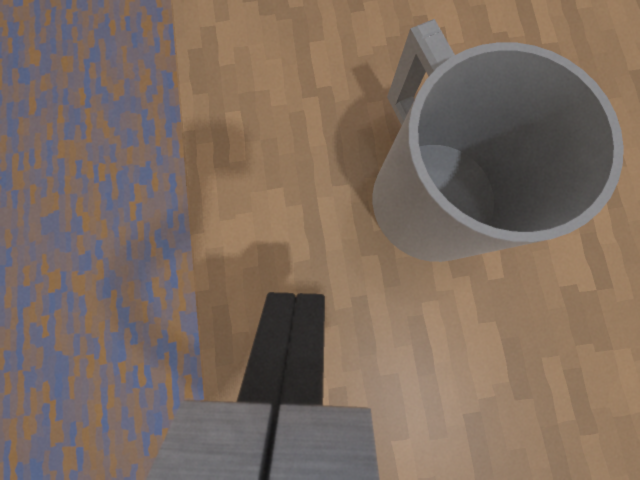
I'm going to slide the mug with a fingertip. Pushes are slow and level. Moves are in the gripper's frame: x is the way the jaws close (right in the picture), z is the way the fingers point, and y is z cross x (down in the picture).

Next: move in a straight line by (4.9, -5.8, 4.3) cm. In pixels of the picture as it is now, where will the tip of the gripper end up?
(417, 141)

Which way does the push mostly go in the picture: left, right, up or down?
up

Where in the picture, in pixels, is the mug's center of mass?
(453, 171)

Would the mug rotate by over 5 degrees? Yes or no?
Yes

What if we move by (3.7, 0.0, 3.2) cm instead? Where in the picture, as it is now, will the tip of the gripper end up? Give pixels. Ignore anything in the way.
(379, 268)

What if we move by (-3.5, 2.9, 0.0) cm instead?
(218, 357)

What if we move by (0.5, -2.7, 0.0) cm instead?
(309, 250)

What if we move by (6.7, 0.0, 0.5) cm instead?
(462, 307)
